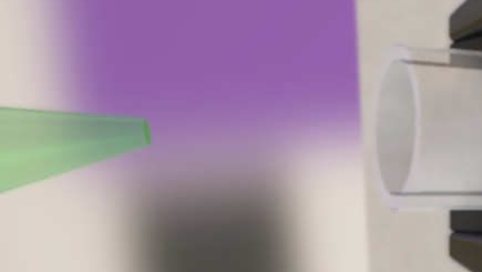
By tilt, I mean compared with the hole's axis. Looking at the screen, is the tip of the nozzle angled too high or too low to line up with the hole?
Too high
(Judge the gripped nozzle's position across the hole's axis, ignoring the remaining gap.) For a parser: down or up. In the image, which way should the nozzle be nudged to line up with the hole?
up
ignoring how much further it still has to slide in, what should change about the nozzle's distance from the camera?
make it farther
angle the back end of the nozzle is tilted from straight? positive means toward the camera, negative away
-11.0°
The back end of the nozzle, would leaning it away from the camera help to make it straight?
No
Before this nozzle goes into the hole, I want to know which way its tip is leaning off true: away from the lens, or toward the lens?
Toward the lens
